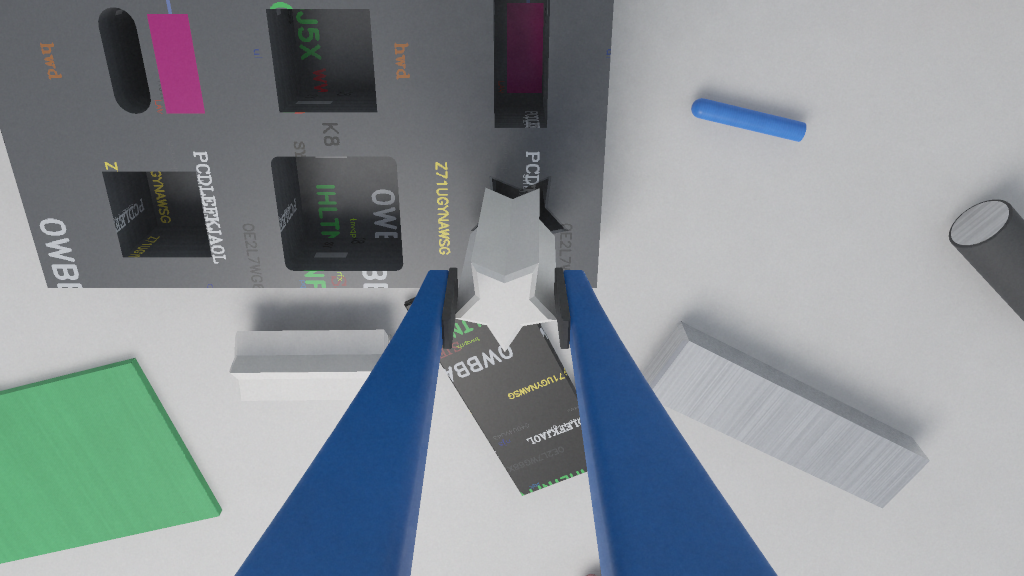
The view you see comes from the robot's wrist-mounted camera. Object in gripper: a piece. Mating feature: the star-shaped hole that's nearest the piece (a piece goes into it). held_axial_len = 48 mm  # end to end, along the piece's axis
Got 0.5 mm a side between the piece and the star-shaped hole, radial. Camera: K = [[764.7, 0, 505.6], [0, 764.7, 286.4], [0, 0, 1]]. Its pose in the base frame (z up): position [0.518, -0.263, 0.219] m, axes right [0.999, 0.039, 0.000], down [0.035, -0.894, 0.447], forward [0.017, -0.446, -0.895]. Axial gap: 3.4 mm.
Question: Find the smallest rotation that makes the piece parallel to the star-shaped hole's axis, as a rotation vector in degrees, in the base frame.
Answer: [0, 2, 0]
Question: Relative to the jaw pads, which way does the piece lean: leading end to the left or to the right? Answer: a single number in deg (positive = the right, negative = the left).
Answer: 2.4
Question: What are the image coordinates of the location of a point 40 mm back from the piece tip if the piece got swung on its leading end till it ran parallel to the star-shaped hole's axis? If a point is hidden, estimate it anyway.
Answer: (513, 289)
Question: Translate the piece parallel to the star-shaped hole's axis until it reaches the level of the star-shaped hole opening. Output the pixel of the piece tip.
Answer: (512, 216)
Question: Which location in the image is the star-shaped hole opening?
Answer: (519, 215)
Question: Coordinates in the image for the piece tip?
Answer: (512, 221)
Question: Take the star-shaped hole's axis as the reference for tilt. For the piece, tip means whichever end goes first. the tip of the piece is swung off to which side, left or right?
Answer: right
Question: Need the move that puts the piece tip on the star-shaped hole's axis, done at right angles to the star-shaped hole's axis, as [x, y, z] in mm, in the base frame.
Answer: [2.0, 0.3, 0.0]
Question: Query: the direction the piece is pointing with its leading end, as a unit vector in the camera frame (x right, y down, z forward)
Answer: [0.04, -0.45, 0.89]
